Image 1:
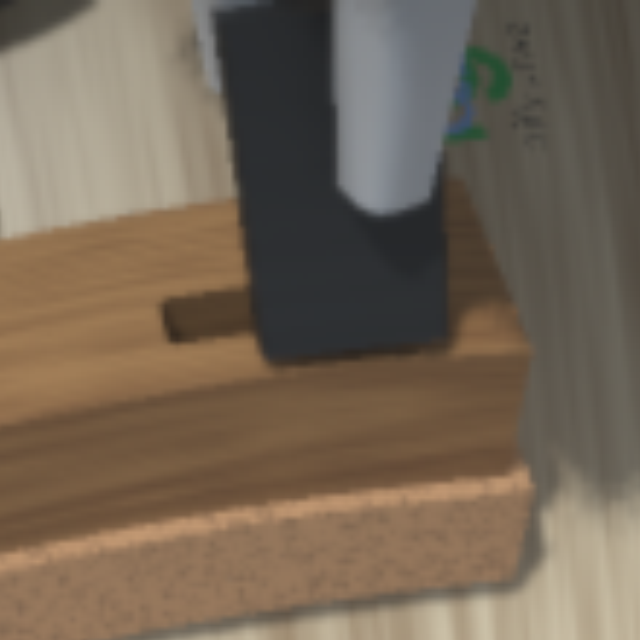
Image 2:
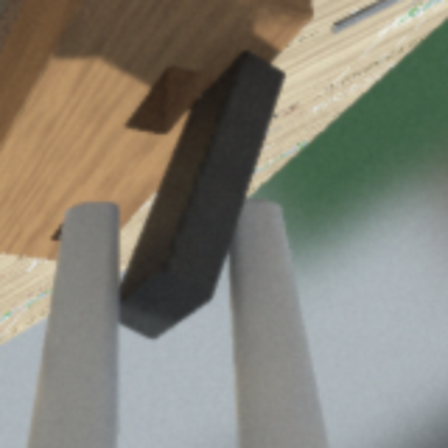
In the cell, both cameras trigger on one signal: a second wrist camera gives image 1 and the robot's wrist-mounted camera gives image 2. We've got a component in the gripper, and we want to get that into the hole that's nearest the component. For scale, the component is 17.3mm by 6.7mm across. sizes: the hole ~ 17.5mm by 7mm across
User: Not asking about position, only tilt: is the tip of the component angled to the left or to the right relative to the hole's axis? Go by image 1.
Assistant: right

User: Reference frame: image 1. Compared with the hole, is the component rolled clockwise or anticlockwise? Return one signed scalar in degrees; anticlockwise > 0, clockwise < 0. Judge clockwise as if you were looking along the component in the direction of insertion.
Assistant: -1
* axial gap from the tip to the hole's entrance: 0.15 cm
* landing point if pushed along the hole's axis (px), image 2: (235, 84)
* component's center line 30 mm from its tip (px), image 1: (326, 42)
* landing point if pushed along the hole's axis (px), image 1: (350, 344)
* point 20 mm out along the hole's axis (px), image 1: (246, 157)
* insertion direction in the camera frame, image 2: [-0.02, -0.86, 0.51]

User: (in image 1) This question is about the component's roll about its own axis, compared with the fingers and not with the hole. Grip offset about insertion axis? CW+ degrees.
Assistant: +26°

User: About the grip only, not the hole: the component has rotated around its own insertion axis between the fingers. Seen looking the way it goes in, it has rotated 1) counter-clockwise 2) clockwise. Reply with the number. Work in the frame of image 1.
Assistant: 2

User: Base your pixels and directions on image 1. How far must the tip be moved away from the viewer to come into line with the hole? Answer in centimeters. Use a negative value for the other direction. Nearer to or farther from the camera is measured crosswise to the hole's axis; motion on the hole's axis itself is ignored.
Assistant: 0.53

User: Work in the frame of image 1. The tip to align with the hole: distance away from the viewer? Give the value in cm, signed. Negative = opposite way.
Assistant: 0.53

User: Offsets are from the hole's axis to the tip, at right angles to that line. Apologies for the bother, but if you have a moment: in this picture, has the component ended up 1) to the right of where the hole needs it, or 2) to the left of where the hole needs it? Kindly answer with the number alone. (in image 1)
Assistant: 1
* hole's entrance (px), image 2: (167, 102)
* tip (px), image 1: (351, 334)
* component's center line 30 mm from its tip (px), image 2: (167, 280)
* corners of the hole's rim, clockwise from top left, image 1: (157, 299), (339, 274), (354, 321), (168, 346)

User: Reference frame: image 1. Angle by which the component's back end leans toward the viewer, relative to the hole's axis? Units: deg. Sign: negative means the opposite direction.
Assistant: -20

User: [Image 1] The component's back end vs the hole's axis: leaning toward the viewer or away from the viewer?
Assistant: away
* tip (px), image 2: (235, 93)
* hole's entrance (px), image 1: (255, 308)
